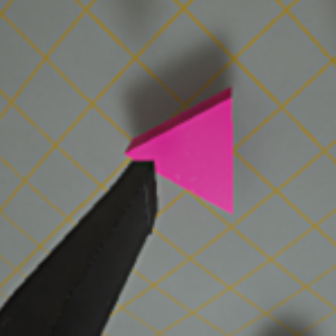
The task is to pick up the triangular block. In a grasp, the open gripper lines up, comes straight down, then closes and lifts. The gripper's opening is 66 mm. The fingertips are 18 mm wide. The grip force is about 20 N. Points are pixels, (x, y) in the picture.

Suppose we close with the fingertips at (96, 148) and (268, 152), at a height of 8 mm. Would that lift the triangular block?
Yes.
